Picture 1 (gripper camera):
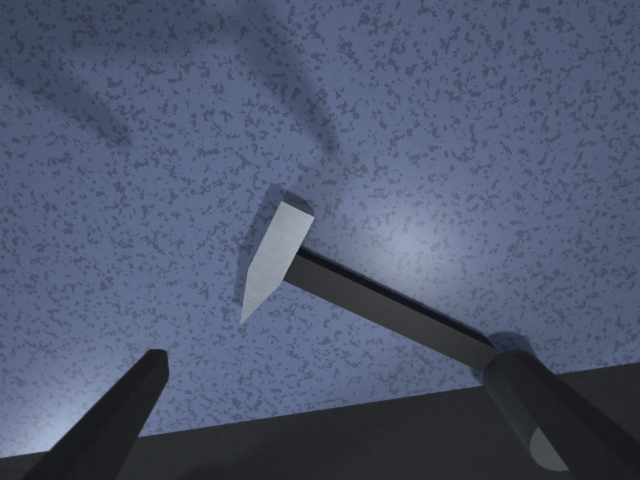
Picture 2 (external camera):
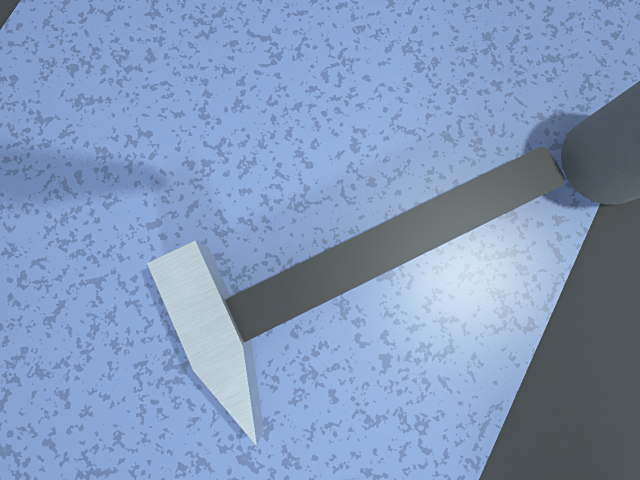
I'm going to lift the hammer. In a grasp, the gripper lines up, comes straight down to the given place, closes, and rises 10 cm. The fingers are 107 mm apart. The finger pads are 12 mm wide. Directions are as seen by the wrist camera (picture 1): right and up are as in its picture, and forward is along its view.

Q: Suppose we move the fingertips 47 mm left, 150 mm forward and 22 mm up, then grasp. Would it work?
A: No.

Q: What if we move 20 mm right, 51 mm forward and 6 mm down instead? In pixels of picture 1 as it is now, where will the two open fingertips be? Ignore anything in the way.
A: (259, 338) and (494, 341)

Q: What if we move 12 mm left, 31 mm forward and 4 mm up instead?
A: (168, 326) and (438, 329)

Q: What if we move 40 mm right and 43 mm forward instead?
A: (302, 329) and (549, 332)

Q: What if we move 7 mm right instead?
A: (189, 365) and (528, 368)
